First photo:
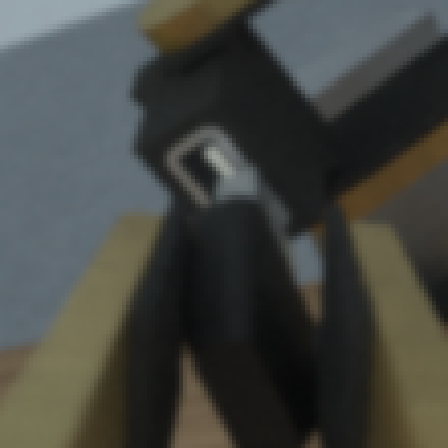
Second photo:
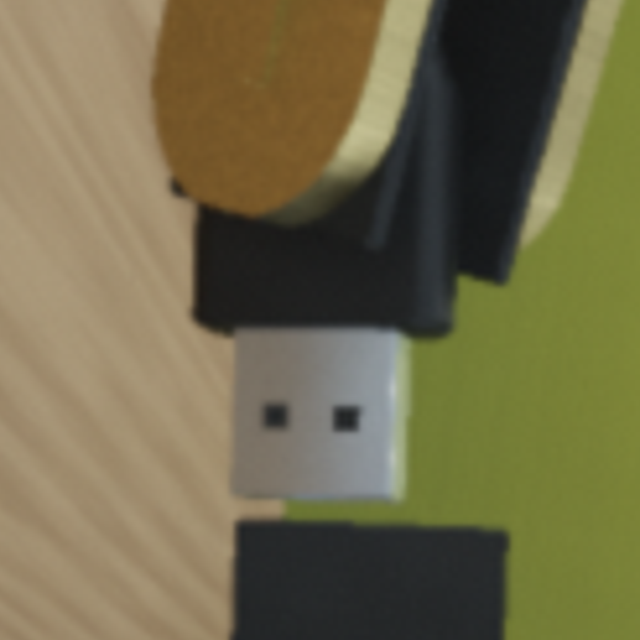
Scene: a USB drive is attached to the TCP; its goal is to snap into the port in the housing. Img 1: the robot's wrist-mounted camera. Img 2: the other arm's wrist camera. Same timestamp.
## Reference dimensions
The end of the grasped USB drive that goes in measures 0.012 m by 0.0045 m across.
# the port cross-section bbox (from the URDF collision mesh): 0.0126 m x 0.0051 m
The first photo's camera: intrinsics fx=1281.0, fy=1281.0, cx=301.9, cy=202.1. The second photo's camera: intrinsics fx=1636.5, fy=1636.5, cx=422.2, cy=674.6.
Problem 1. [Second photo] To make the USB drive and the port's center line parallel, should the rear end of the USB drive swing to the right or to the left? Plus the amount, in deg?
0°
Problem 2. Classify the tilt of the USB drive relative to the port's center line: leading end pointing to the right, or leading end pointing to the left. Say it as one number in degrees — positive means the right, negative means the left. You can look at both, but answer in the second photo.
0
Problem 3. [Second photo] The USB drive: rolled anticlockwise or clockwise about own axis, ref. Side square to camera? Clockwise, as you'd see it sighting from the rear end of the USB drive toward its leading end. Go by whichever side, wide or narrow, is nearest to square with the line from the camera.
Clockwise
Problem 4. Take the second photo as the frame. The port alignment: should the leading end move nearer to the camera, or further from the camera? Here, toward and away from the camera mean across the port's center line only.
Further
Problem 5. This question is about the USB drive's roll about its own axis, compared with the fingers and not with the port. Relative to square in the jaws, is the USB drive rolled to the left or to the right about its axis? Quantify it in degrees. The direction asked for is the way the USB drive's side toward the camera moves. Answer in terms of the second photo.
Right, 25°
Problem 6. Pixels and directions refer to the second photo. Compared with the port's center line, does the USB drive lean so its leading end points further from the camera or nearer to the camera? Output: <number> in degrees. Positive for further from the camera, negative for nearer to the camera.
2
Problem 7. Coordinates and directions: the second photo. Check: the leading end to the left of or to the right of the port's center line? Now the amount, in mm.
Left, 4.1 mm
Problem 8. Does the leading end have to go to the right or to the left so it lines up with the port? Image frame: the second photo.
Right
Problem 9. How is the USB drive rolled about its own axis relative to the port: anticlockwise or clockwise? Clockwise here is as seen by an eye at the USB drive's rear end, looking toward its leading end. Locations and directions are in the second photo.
Clockwise
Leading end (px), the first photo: (257, 218)
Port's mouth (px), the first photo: (228, 188)
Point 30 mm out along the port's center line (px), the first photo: (206, 347)
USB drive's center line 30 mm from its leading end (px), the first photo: (250, 379)
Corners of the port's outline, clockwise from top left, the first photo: (174, 158), (211, 134), (281, 218), (244, 241)
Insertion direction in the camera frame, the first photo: [0.02, -0.48, 0.88]
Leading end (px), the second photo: (317, 500)
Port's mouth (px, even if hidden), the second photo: (372, 526)
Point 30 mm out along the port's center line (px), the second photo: (387, 112)
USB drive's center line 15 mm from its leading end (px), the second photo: (324, 290)
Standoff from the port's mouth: 1.7 mm
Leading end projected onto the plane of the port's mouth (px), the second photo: (316, 523)
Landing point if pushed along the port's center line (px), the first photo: (258, 210)
